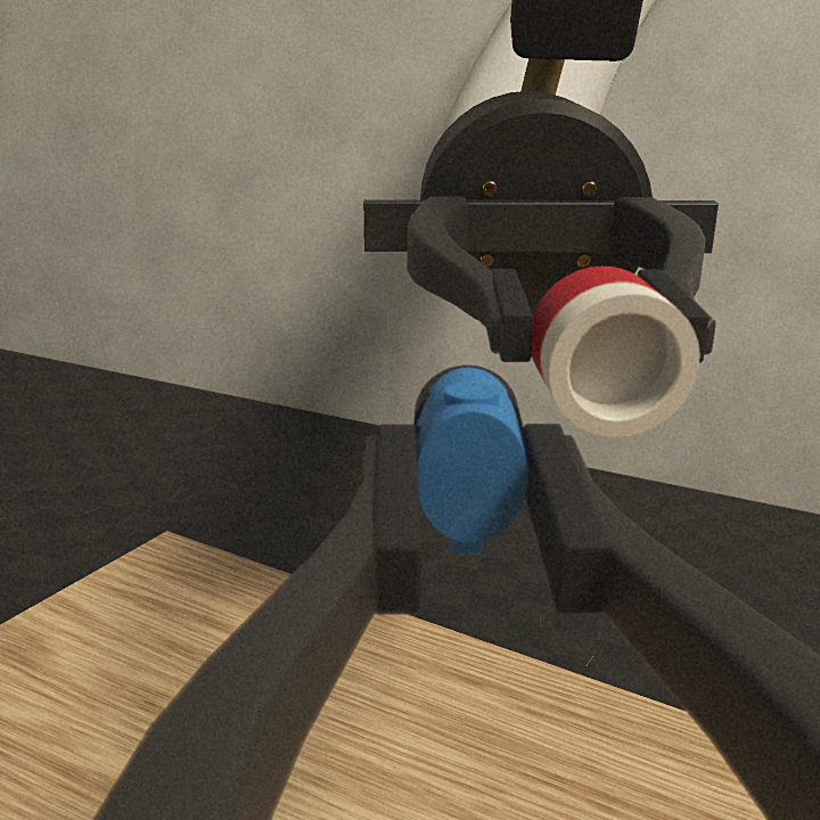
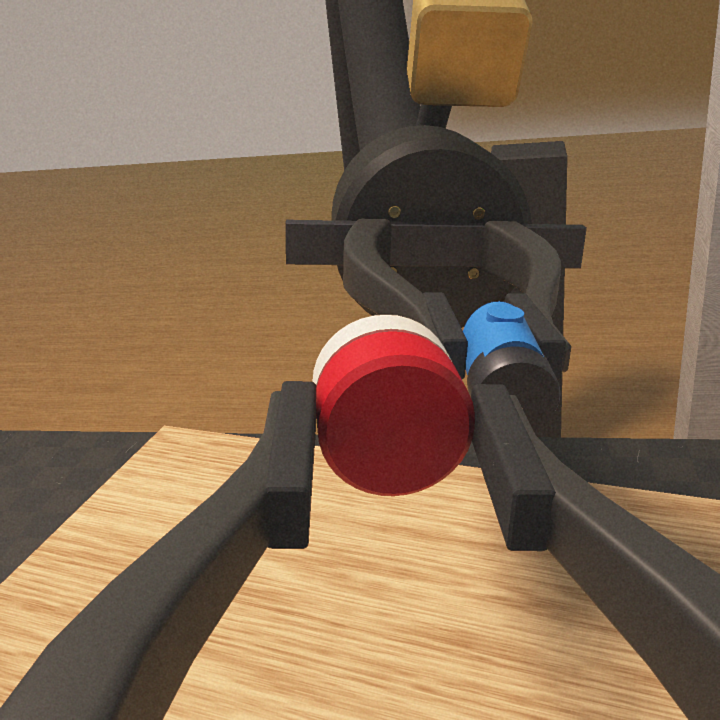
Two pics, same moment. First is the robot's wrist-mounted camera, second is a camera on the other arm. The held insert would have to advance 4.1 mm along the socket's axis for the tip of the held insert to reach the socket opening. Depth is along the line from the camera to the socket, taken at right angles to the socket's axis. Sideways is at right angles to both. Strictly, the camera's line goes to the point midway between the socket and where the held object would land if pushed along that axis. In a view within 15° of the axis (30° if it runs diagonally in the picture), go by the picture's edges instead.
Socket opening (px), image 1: (624, 368)
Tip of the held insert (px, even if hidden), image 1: (466, 413)
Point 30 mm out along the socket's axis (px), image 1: (674, 429)
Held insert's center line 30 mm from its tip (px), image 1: (471, 473)
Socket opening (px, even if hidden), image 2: (382, 380)
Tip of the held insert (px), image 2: (517, 400)
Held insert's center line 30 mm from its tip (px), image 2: (495, 345)
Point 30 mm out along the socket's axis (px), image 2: (367, 333)
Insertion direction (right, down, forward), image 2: [0.10, 0.38, -0.92]
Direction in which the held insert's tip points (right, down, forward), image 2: [0.01, 0.44, -0.90]
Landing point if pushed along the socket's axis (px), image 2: (522, 407)
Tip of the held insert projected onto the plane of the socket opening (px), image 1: (463, 405)
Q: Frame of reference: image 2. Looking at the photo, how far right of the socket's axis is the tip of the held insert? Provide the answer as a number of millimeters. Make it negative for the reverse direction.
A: 25
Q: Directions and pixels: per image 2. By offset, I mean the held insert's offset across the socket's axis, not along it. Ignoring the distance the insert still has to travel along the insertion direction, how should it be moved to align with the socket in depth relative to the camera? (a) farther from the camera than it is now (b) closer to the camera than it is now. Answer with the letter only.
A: b
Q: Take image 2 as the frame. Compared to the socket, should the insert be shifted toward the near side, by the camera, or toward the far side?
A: Toward the near side, 22 mm.
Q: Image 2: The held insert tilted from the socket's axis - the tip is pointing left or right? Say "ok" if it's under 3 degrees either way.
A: Left
